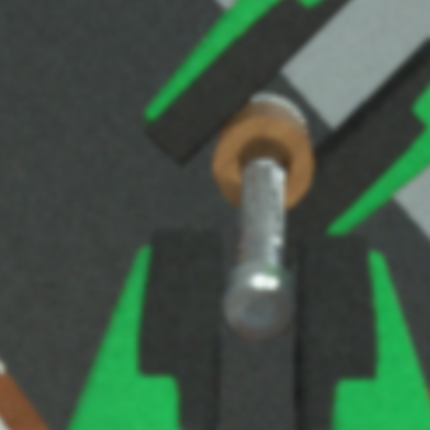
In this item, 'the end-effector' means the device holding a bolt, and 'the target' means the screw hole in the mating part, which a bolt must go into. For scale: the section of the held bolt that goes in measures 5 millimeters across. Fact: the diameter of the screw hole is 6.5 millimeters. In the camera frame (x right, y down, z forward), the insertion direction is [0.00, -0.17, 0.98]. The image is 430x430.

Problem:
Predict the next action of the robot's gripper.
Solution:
Swing the bolt's tail end 20° up in the image, pivoting on its tip. Then slide it straight in.
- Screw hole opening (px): (263, 165)
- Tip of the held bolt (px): (262, 177)
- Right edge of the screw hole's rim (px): (289, 165)
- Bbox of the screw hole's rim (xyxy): [237, 139, 289, 191]
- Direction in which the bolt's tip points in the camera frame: [0.01, -0.51, 0.86]

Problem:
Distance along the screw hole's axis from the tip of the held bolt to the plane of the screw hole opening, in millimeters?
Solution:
Can't tell exactly when looking along the axis: about 4 to 23 mm. A look from the side would help.
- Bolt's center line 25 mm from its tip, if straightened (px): (261, 220)
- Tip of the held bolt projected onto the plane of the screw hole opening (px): (262, 166)
